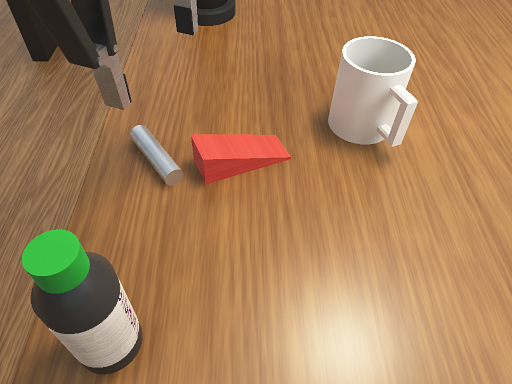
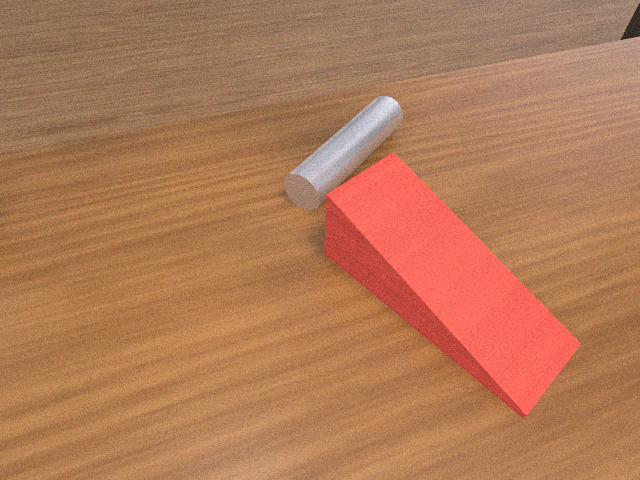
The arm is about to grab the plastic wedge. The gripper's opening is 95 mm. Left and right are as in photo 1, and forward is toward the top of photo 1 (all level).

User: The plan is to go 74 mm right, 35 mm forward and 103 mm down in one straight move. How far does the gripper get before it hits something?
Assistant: All the way
